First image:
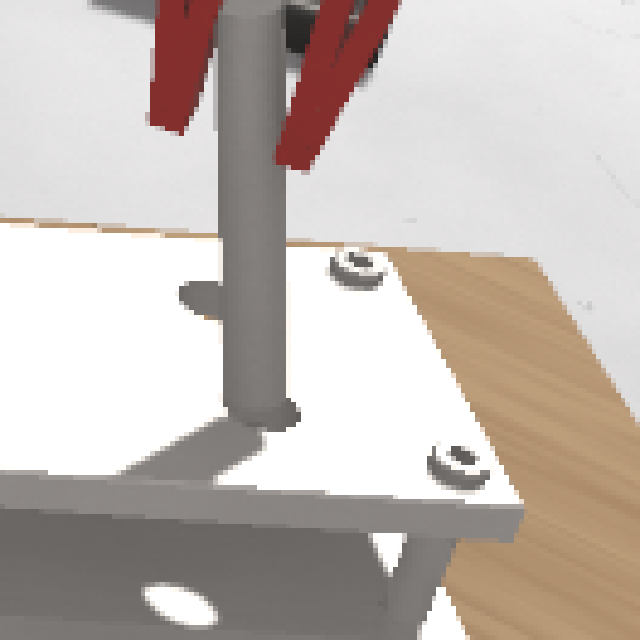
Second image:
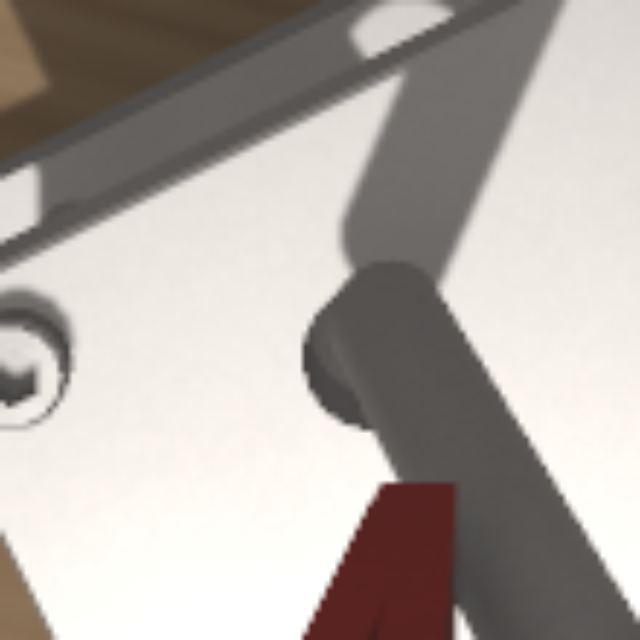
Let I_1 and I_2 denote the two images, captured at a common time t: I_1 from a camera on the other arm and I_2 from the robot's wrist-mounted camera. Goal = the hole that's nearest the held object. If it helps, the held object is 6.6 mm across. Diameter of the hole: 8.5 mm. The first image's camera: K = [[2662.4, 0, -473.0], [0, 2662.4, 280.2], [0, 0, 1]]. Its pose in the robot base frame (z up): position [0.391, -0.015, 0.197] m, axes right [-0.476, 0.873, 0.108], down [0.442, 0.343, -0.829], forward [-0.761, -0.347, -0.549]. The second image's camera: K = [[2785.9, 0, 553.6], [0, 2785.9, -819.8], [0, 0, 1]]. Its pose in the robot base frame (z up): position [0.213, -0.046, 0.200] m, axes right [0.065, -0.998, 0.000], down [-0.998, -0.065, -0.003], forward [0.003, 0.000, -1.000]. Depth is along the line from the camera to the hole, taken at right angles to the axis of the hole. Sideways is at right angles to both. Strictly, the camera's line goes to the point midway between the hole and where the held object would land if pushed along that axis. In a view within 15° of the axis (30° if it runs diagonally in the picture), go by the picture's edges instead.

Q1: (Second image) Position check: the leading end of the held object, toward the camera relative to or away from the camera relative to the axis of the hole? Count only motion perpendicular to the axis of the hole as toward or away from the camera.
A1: toward
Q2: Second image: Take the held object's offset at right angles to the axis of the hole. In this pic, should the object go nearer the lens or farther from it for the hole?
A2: Farther
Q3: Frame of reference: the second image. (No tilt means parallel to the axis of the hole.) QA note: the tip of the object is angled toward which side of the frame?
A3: Left
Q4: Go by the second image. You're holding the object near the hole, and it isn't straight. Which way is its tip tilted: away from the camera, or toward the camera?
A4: away
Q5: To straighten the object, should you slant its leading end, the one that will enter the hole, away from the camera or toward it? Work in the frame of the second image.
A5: toward
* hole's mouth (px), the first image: (260, 406)
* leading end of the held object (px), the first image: (255, 394)
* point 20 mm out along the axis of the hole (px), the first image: (312, 248)
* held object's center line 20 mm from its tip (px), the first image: (252, 224)
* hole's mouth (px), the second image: (376, 356)
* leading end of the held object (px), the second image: (385, 319)
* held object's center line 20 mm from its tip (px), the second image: (469, 473)
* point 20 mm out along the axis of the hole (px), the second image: (350, 523)
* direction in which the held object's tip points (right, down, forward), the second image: [-0.26, 0.01, 0.96]
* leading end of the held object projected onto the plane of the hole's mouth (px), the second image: (389, 294)
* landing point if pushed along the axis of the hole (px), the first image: (246, 421)
